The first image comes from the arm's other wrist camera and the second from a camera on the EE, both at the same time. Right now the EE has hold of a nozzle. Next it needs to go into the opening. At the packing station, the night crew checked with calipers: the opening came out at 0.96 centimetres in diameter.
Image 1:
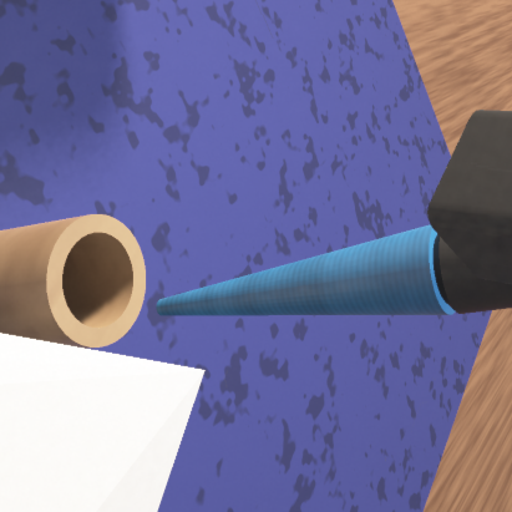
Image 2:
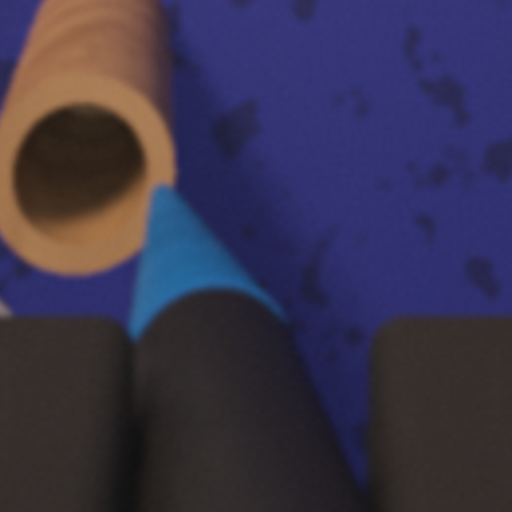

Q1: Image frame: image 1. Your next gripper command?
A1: Swing the nozzle's rear end 5 degrees to the near side, pivoting on its tip. Move the nozzle 3.6 mm toward the top of the picture and 4.6 mm to the near side. Then slide it straight in.
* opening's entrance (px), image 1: (99, 279)
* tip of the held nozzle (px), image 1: (161, 307)
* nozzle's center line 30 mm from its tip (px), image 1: (426, 270)
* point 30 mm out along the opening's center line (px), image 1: (351, 244)
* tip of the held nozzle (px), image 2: (162, 196)
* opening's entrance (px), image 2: (79, 173)
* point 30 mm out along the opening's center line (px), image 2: (49, 364)
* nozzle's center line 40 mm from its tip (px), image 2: (231, 450)
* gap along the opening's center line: 3.8 mm
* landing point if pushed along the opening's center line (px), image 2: (162, 178)
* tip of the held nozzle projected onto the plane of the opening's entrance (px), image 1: (133, 310)
